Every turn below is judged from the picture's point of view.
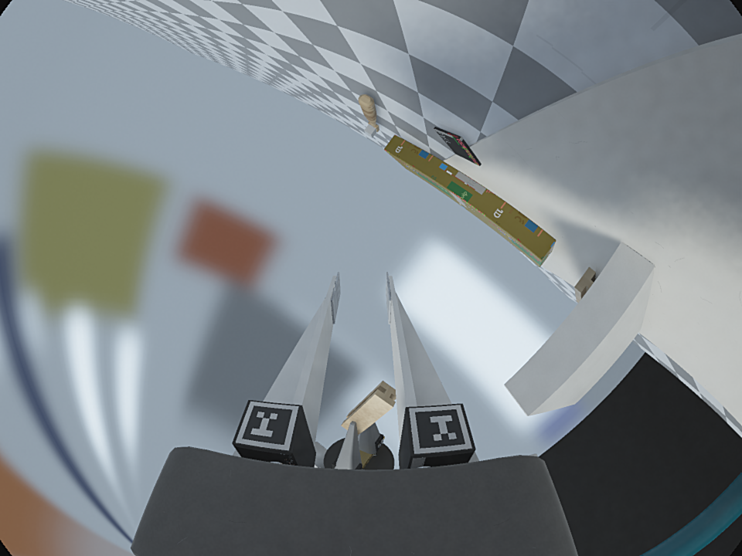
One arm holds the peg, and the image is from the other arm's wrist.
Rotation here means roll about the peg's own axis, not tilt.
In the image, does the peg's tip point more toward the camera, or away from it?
Toward

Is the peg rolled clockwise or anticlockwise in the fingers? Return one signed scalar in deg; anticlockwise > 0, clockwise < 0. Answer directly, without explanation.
8.0

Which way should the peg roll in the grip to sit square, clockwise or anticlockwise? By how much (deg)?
Clockwise, 8.0 deg
